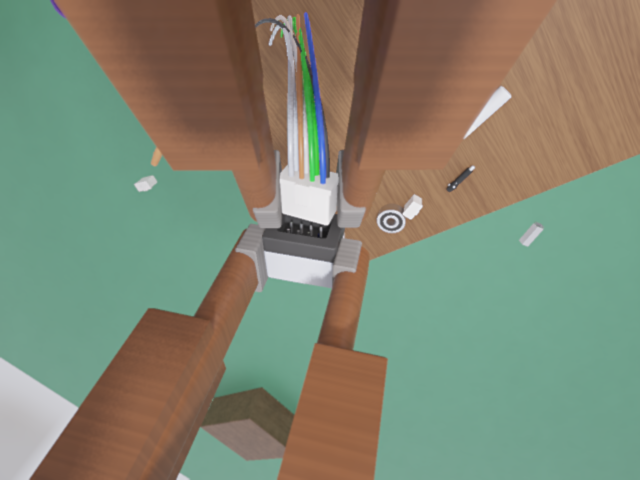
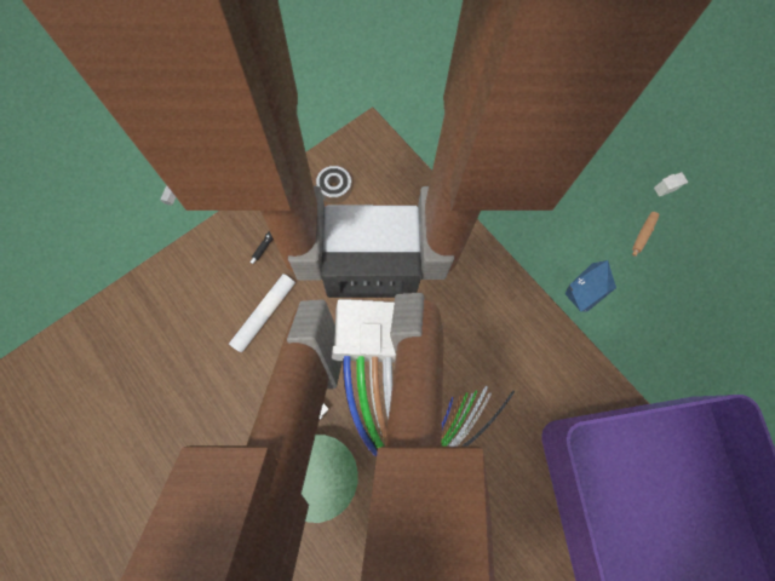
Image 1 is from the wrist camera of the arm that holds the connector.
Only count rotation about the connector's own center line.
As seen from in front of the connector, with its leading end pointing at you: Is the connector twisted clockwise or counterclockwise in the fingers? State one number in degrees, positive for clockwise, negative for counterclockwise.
-23
